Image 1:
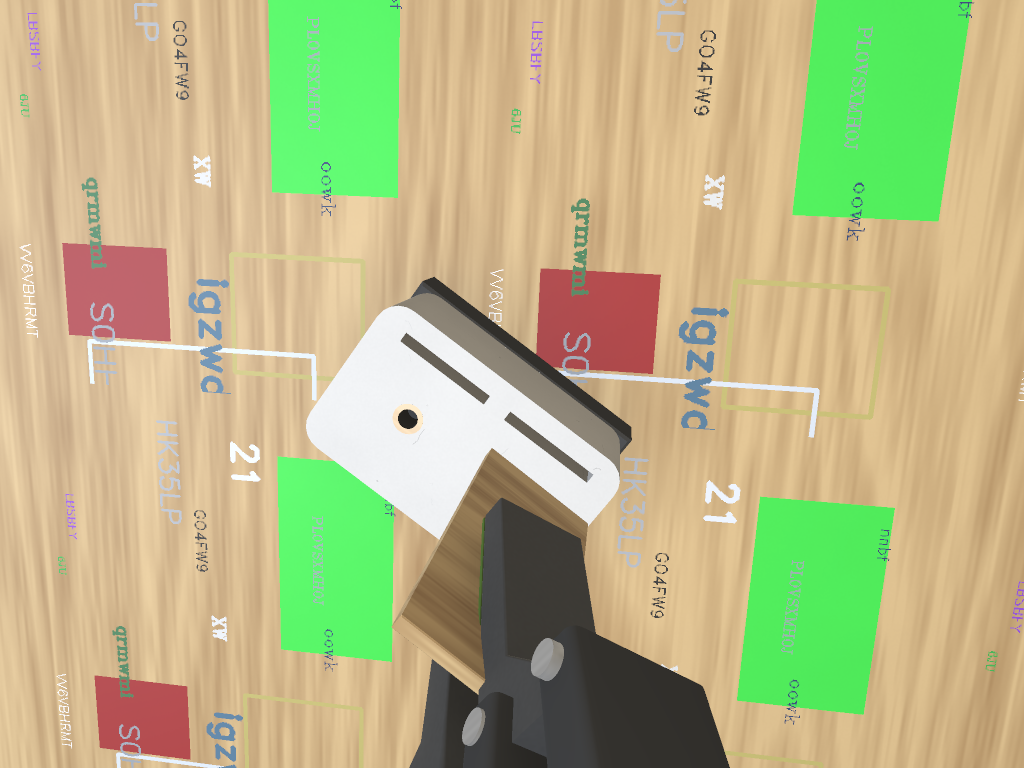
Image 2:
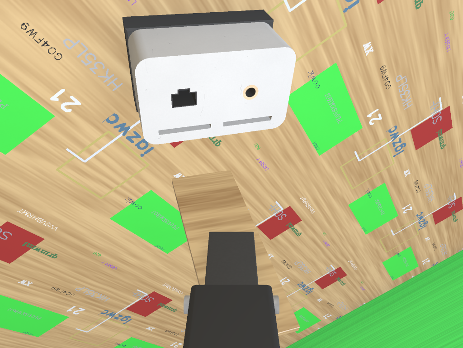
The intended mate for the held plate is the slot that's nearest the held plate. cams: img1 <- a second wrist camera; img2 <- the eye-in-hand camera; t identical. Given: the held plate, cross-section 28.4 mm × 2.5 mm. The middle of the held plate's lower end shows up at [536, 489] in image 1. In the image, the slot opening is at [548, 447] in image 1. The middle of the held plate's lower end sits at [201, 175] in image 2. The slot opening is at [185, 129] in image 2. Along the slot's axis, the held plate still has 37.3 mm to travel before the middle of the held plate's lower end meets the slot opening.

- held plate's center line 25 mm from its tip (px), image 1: [524, 530]
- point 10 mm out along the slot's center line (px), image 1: [545, 458]
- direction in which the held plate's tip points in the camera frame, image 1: [0.13, -0.21, 0.97]
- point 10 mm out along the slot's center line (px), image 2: [189, 140]
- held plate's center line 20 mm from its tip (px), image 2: [212, 206]
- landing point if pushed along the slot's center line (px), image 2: [185, 130]
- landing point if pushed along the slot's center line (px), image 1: [550, 444]
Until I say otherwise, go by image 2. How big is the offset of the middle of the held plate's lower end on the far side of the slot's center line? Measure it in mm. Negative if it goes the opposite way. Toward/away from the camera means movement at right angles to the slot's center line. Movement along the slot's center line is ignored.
+1
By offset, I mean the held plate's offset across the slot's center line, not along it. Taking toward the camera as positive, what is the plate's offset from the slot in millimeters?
-1 mm
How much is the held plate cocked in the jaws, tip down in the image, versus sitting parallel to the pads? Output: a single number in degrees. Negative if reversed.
-11
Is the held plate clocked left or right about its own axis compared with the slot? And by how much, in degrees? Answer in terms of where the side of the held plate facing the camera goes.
1° right
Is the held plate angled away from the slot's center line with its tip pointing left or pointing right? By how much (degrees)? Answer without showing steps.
0°
